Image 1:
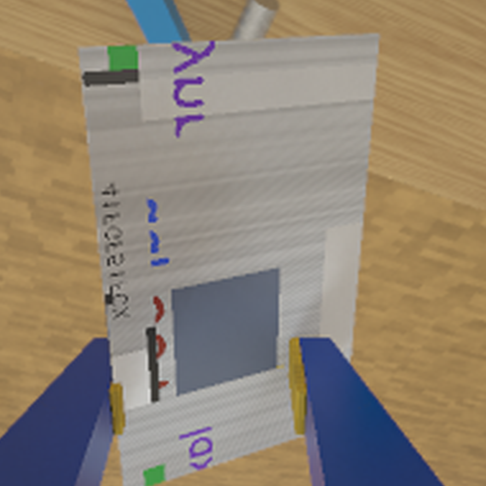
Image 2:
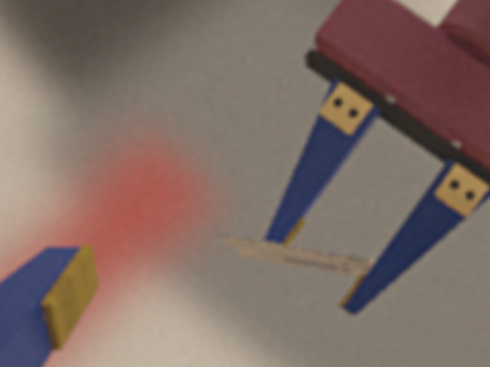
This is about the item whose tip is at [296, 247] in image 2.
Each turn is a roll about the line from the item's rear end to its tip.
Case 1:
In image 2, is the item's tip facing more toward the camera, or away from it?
toward

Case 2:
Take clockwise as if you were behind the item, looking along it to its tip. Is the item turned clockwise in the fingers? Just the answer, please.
yes

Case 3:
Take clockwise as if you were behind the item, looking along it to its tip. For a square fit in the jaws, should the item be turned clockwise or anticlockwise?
anticlockwise

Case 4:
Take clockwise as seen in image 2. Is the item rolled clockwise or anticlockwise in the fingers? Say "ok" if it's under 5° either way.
anticlockwise
